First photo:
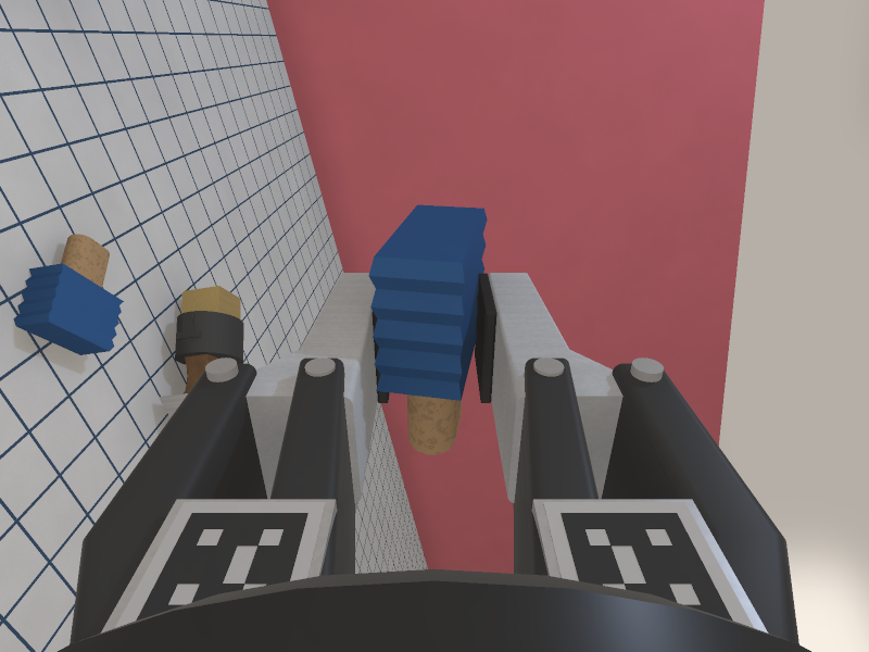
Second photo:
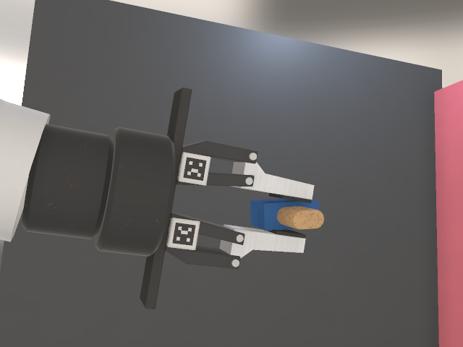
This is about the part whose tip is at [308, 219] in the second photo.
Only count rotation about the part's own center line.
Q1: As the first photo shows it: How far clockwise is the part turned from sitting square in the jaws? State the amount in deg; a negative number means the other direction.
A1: +11
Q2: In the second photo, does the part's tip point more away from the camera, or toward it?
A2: toward
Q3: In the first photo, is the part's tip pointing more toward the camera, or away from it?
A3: away
